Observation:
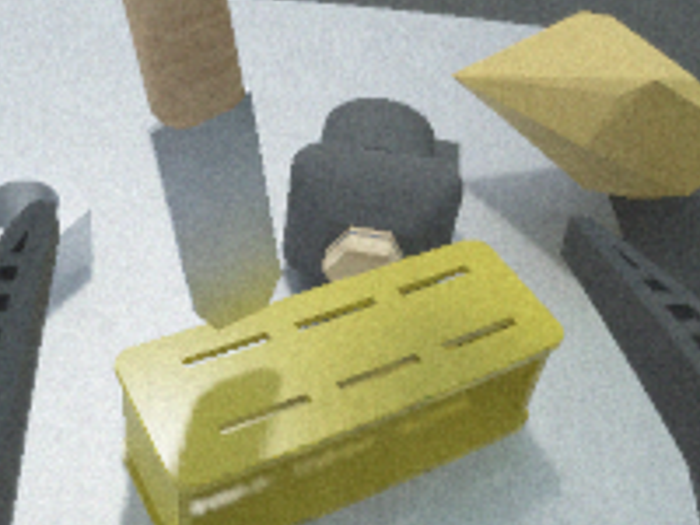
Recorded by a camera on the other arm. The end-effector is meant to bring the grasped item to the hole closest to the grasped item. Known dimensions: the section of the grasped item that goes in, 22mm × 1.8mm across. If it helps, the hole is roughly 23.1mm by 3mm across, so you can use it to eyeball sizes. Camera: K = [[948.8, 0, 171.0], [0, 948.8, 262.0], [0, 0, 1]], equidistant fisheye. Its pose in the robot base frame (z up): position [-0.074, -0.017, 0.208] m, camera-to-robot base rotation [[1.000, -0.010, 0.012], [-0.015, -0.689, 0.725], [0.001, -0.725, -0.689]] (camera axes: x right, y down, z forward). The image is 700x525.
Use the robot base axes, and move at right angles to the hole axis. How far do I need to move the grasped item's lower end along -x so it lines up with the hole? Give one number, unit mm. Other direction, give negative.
3.1

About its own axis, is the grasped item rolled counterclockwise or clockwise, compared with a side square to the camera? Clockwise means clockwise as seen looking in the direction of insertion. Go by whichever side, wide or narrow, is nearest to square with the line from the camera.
Counterclockwise

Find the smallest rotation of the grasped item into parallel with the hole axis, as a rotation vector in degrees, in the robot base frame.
[3, 11, 0]

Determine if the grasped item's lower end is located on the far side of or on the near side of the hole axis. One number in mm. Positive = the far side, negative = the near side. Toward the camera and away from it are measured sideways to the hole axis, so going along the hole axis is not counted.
-0.3

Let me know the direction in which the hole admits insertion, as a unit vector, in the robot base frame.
[0.00, 0.00, -1.00]

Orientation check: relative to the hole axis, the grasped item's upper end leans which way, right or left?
Left

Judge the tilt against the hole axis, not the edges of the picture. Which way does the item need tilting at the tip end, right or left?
Left
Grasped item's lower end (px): (242, 317)
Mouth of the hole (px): (226, 349)
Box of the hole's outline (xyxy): [180, 331, 272, 368]
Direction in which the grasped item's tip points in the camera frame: [0.19, 0.74, 0.64]
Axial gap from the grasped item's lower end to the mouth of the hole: 11.9 mm
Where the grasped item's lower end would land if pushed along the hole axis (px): (239, 351)
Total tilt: 12 deg
